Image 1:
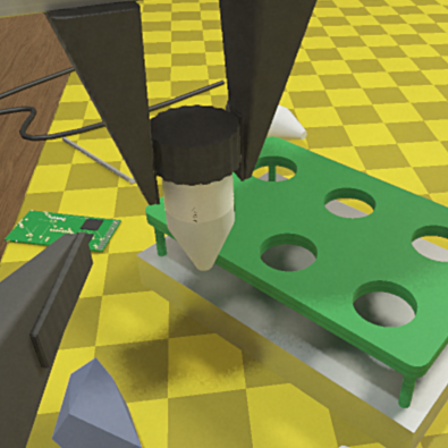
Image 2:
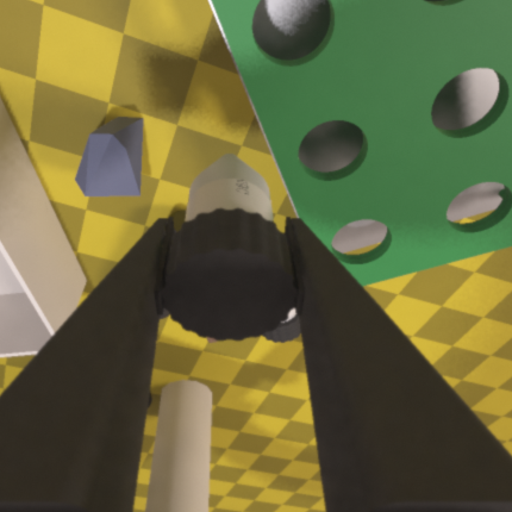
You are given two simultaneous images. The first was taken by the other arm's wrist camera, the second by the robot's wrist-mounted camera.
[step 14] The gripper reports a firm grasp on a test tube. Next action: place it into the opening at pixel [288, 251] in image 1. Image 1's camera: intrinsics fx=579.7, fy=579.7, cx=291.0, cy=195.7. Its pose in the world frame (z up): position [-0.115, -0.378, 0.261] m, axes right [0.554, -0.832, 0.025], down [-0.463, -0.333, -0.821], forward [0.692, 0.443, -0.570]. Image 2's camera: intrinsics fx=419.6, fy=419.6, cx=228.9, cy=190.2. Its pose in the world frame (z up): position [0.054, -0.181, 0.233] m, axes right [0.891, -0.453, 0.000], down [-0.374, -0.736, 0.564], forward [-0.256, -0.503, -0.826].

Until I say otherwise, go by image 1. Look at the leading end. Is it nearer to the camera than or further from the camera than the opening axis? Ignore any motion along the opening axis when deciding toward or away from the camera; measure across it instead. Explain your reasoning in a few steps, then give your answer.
Image 1: leading end at [204, 265], opening at [288, 251]
Image 2: leading end at [229, 161], opening at [332, 151]
Let g be the gap along the axis, d the offset away from image 1's camera, and s the offset to the right in image 1
s ≈ -36.2 mm
In image 1 it looks -6.7 mm out along the axis: 0.76 g + 0.64 d + 0.06 s = -6.7
In image 2 it looks -11.5 mm out along the axis: 0.53 g - 0.52 d + 0.67 s = -11.5
Solving: g = 7.9 mm, d = -16.5 mm
Answer: nearer

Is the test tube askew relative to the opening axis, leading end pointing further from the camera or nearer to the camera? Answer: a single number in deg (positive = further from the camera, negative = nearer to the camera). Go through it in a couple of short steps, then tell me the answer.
If it were straight, the test tube would be seen about 49° from end-on
It's seen about 49° from end-on
Its rear end leans 49 - 49 = 0°
Answer: 0
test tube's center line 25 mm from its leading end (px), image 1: [200, 217]
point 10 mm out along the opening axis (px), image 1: [288, 234]
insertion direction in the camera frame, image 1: [-0.03, 0.82, 0.57]
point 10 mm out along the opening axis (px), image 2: [338, 165]
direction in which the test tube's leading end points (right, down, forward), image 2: [0.00, -0.56, 0.83]
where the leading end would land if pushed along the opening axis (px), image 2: [229, 150]
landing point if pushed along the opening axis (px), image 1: [205, 279]

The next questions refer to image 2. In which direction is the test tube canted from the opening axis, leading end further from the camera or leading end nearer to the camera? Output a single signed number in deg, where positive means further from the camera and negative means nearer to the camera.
0

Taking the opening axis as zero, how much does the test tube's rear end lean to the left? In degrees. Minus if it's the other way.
0
